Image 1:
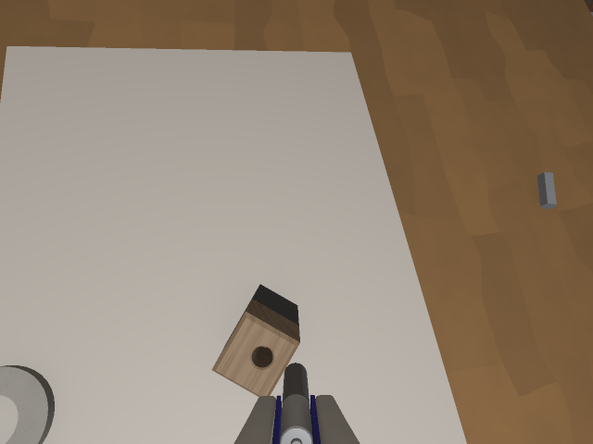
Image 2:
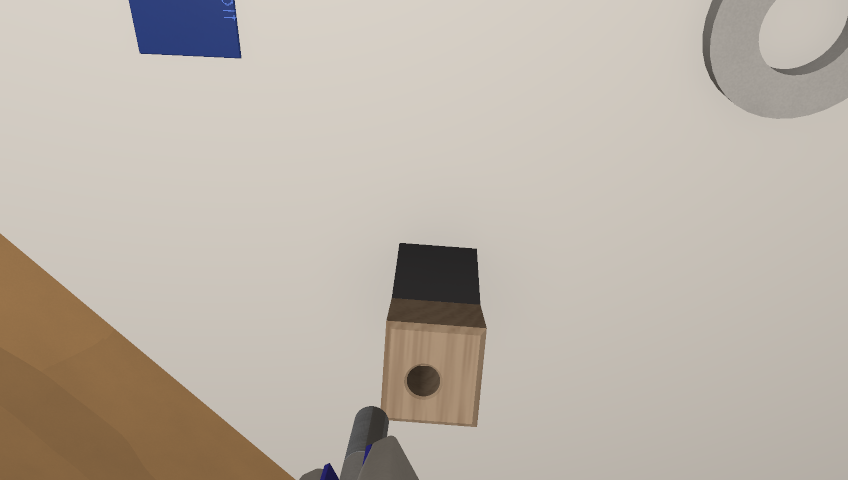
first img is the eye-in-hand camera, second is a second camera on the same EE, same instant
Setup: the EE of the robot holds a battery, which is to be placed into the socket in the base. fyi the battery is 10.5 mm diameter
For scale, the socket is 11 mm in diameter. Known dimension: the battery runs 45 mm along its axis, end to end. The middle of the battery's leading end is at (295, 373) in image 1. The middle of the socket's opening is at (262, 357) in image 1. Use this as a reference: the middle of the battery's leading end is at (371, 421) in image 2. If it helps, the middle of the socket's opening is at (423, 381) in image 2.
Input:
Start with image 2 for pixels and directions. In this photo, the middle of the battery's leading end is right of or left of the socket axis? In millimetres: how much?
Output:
14.6 mm left
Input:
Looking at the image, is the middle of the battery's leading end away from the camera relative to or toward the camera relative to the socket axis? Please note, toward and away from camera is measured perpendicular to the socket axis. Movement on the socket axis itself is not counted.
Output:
Away
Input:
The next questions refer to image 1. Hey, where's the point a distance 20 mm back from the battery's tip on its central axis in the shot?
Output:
(295, 398)
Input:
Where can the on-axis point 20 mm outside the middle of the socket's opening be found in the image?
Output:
(257, 377)
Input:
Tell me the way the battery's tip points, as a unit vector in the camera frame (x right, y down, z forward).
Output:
[-0.01, 0.01, 1.00]
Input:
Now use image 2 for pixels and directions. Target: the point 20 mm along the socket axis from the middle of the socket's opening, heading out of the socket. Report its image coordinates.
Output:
(422, 410)
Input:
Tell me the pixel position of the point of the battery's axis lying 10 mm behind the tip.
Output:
(368, 438)
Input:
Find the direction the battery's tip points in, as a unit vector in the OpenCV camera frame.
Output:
[0.01, -0.19, 0.98]
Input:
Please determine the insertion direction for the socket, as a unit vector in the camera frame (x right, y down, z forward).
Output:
[0.02, -0.19, 0.98]
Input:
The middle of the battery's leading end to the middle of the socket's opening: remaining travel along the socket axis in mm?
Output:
14.9 mm
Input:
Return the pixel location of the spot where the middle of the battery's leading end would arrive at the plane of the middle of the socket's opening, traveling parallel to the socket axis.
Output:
(376, 399)
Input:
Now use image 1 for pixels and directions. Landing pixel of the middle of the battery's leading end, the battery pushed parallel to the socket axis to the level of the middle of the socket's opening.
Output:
(295, 359)
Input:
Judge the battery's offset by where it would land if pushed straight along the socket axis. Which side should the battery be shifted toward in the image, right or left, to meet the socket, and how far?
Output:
Left, 16.8 mm
